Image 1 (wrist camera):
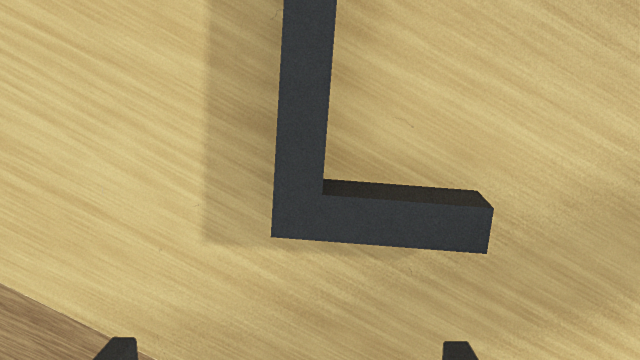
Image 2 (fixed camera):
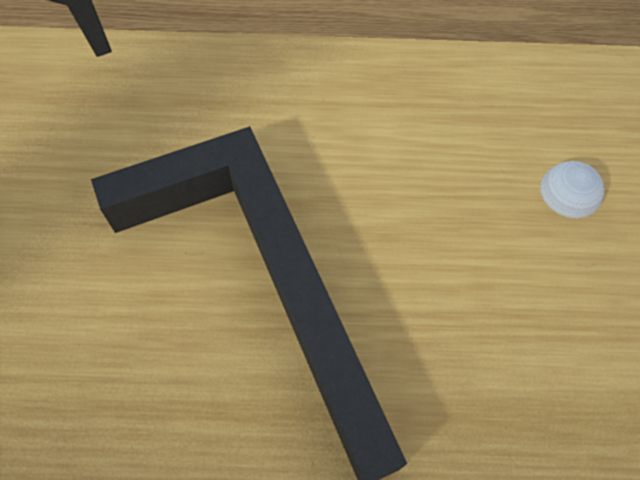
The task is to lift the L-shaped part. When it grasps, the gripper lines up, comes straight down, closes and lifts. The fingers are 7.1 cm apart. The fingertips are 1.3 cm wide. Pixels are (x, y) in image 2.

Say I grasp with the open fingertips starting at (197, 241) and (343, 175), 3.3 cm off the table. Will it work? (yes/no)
no
